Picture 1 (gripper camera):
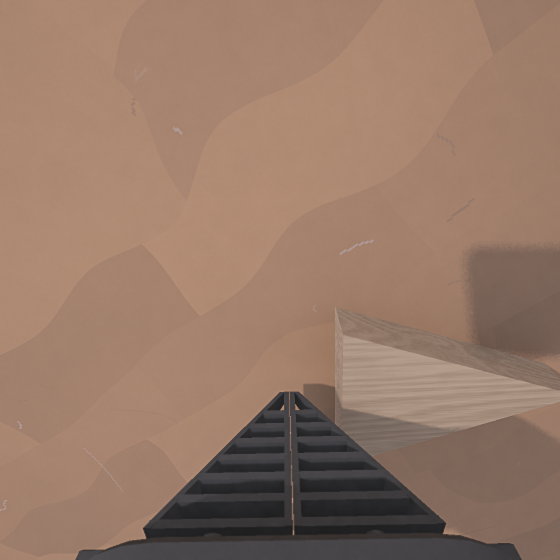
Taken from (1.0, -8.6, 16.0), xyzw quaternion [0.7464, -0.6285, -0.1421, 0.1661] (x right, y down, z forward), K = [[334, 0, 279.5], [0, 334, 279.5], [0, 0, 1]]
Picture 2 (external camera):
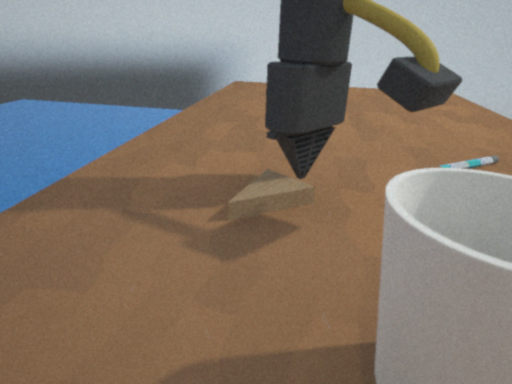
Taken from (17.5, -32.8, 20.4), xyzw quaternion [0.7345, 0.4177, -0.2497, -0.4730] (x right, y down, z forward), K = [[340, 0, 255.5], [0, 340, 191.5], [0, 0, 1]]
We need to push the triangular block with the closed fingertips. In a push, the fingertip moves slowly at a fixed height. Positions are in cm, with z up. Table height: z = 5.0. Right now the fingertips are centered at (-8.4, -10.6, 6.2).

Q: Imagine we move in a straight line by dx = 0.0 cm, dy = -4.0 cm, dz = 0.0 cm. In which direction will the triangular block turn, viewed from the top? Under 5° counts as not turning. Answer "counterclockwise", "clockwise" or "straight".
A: counterclockwise

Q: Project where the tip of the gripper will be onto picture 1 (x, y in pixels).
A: (388, 409)

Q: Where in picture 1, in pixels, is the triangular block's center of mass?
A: (411, 385)

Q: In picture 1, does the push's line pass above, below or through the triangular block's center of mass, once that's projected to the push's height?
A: Below it

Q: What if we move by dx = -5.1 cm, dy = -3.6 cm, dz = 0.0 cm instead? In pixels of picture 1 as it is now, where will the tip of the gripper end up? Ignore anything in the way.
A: (346, 489)

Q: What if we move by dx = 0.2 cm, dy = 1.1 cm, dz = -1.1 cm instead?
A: (262, 369)

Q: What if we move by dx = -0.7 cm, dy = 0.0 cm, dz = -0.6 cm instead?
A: (286, 398)
